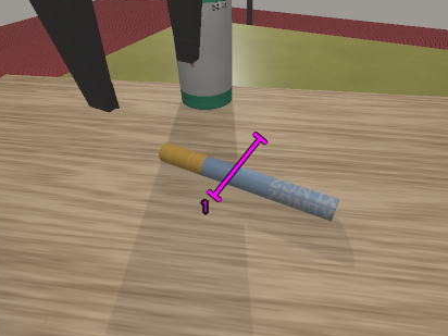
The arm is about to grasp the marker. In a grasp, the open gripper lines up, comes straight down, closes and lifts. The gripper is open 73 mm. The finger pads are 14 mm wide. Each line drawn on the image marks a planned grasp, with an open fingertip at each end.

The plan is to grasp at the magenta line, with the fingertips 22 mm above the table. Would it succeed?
No.
